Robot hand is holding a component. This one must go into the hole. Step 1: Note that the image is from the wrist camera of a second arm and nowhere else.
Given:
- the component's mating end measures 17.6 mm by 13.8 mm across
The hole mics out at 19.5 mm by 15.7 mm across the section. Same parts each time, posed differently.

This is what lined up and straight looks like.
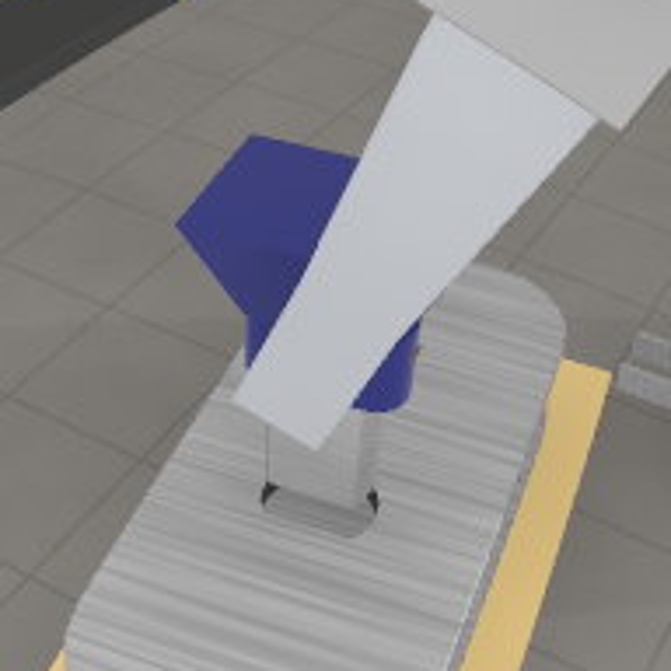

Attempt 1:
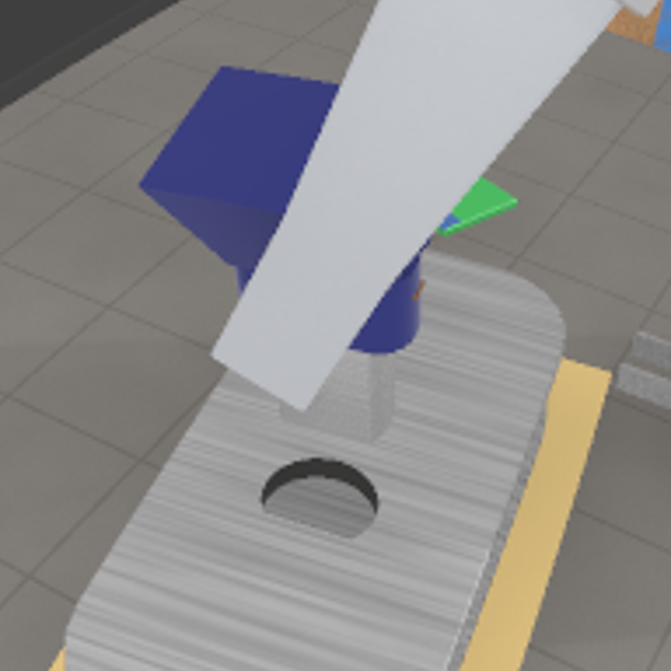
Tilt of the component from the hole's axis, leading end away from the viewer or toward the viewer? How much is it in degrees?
8.6° away

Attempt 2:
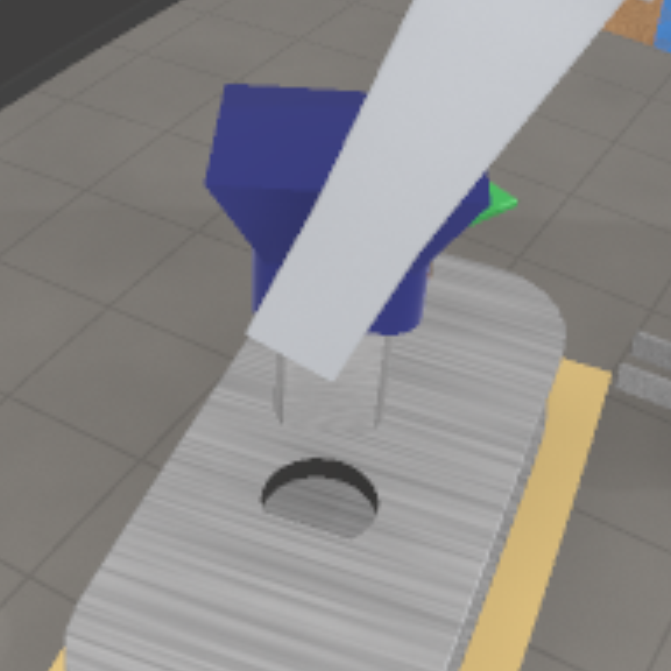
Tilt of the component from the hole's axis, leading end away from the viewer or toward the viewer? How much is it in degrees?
2.4° away
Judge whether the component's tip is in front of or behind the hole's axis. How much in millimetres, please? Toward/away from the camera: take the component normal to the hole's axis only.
8 mm behind

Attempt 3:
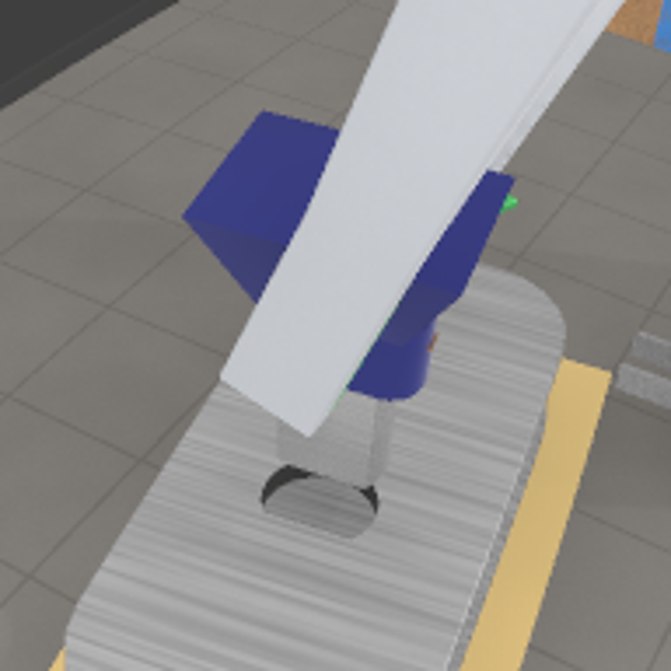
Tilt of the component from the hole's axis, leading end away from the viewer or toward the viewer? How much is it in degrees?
5.1° away
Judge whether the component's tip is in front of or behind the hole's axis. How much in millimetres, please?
0 mm

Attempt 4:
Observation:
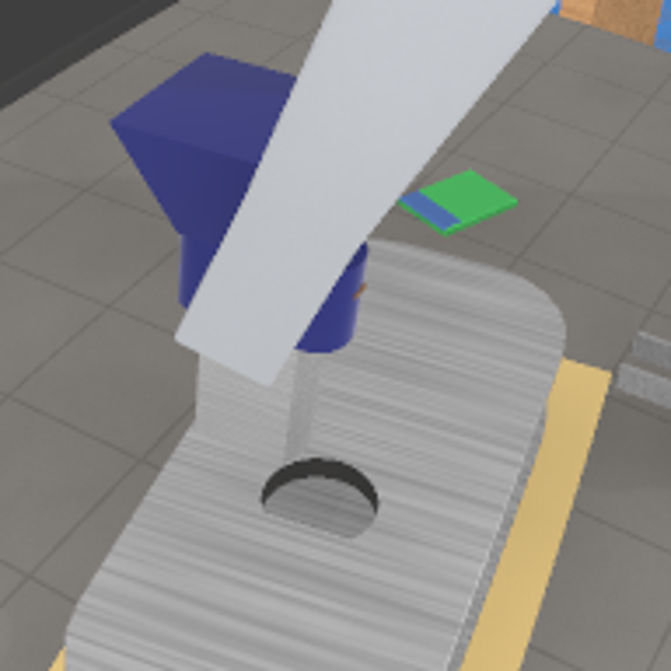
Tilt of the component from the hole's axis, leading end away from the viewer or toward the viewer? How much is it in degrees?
3.2° toward
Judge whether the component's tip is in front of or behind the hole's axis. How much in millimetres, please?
5 mm in front

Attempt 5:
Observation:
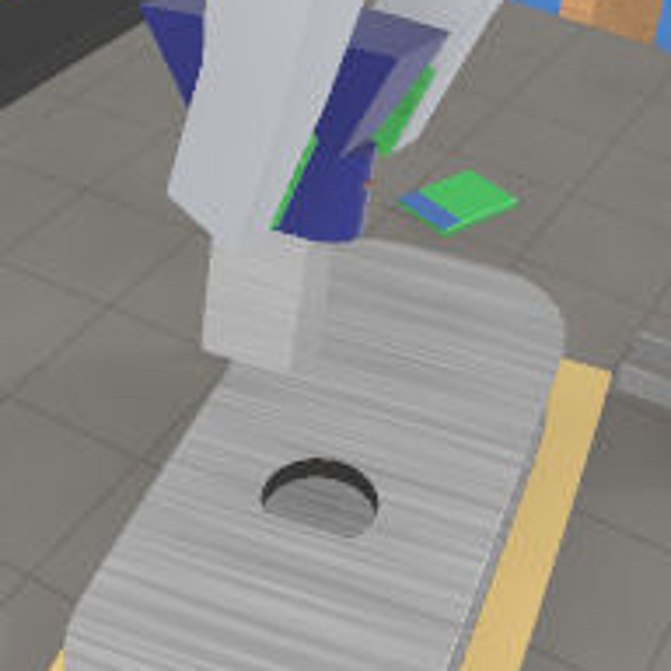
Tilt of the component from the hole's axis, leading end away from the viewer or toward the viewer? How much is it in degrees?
13.1° toward
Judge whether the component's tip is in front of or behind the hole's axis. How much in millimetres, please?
5 mm behind

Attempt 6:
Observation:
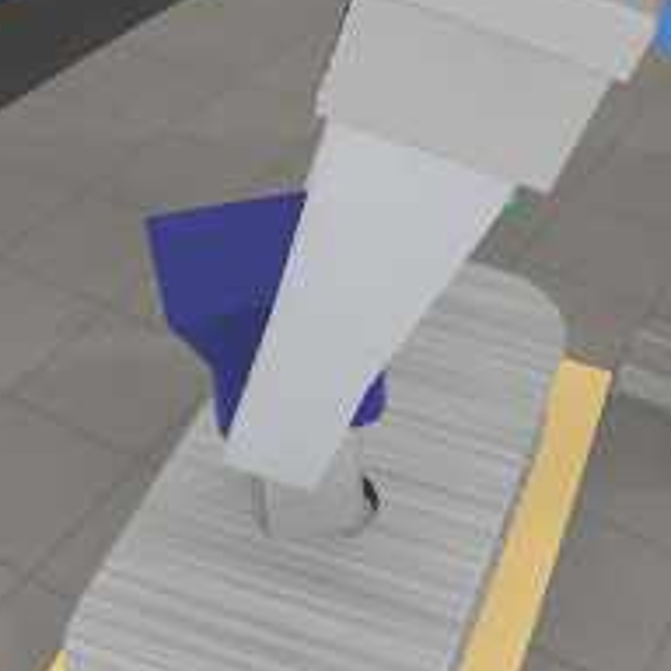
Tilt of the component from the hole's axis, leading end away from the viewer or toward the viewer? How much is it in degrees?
1.0° toward
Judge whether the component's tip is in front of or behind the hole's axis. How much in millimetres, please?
5 mm in front
